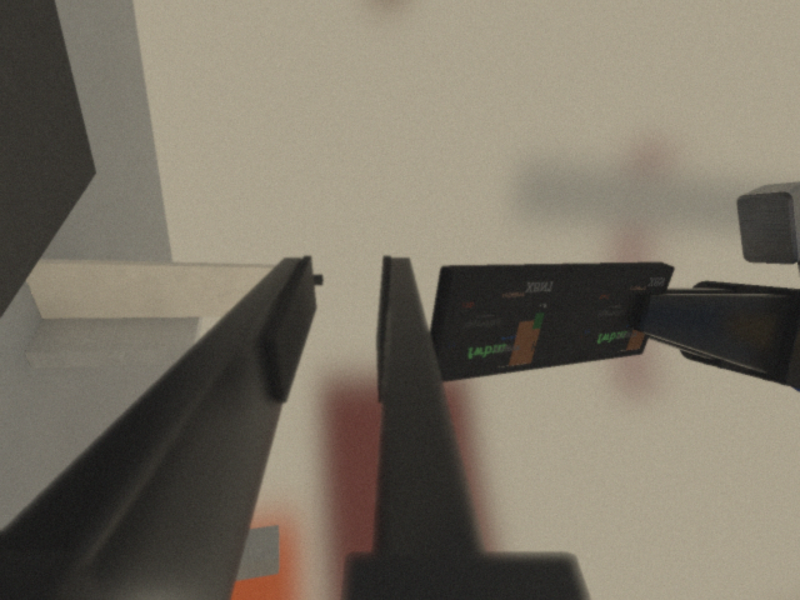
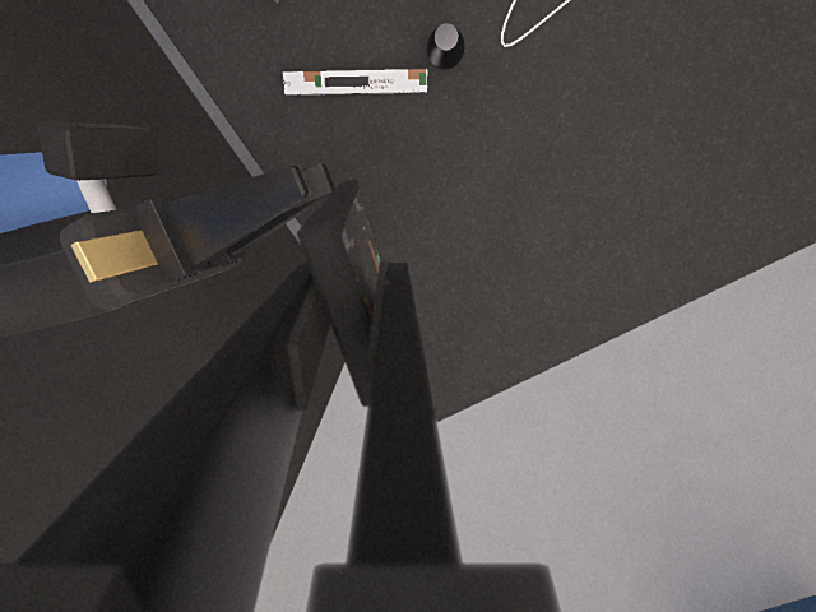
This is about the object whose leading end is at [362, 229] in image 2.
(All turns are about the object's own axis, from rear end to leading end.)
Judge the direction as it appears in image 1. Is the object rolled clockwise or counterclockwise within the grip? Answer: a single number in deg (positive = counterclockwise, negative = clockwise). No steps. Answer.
-16.2

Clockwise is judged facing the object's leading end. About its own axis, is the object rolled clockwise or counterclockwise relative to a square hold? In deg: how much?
Clockwise, 16.2°

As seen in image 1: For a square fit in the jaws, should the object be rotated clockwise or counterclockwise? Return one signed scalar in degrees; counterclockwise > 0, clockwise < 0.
16.2

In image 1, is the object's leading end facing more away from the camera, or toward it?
Toward
